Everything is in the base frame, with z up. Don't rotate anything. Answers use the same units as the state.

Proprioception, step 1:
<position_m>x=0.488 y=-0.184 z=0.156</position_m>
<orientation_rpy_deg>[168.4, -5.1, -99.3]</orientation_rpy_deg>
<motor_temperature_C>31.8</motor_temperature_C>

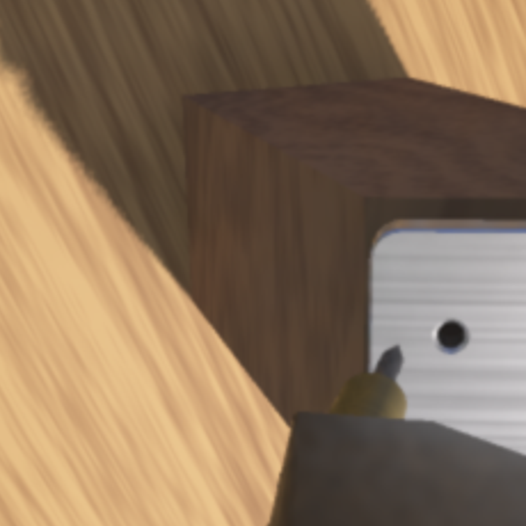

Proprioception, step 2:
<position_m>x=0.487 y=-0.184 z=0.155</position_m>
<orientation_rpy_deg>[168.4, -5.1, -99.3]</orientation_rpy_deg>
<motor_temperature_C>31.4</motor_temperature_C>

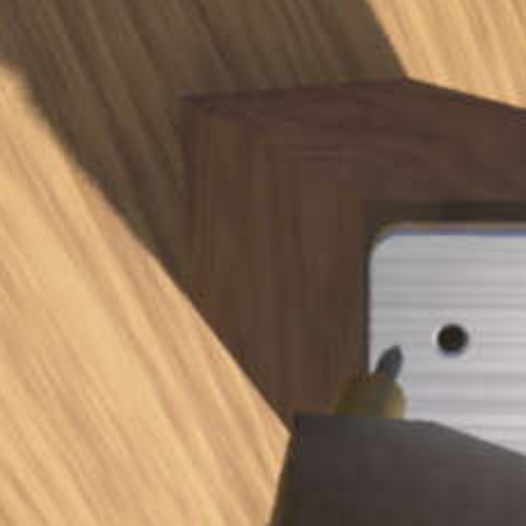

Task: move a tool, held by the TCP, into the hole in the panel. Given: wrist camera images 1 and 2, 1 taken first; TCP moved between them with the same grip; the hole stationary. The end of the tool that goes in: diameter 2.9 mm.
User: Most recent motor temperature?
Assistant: 31.4 C
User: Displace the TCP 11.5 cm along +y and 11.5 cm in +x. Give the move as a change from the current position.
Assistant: x=0.115 y=0.115 z=0.000
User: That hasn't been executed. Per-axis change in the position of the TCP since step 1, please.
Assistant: x=-0.001 y=0.000 z=-0.001
